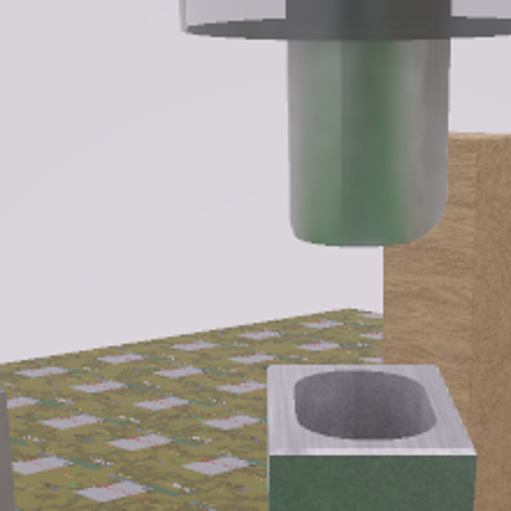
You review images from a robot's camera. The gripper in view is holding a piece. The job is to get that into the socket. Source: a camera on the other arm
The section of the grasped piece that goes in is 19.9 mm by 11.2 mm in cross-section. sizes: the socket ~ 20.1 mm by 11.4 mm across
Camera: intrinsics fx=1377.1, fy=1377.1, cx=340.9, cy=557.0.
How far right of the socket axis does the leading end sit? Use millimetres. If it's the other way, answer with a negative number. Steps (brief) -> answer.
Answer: Leading end at (370, 225), socket at (362, 402)
Gap along the axis ≈ 13.5 mm
Pushed straight in, it lands at (366, 380)
Its miss has a component of 3.6 px right
Scale that way ≈ 11.59 px/mm
Offset = 3.6 / 11.59 = 0.3 mm
Answer: 0.3
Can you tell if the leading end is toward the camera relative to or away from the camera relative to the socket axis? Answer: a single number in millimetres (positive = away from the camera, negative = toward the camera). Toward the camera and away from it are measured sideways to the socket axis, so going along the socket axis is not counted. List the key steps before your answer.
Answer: Leading end at (370, 225), socket at (362, 402)
Gap along the axis ≈ 13.5 mm
Pushed straight in, it lands at (366, 380)
Its miss has a component of 22.3 px away from the camera
Scale that way ≈ 3.29 px/mm
Offset = 22.3 / 3.29 = 6.8 mm
Answer: 6.8
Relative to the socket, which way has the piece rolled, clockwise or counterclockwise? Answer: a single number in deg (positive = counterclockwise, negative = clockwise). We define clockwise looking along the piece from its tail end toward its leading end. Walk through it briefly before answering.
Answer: Across its leading end, its midline runs from (310, 222) to (432, 227)
Matched to the socket, that would run from (308, 226) to (433, 224)
So it's rolled about 18° clockwise
Answer: -18
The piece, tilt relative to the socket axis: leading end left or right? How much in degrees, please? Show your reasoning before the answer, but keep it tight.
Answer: Leading end at (370, 225)
10 mm back along its center line: (371, 101)
If it were straight, that would be at (374, 101)
The difference has a component of 2.7 px left
At about 12.23 px/mm, that's 2.7 / 12.23 = 0.2 mm
Its tail end leans asin(0.2 / 10) = 1° that way, so its leading end points right
Answer: Right, 1°
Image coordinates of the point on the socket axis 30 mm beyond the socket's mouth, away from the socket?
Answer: (372, 19)
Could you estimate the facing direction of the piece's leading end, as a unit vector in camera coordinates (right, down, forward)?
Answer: [0.00, 0.91, 0.41]
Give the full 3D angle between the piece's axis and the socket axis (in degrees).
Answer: 1°
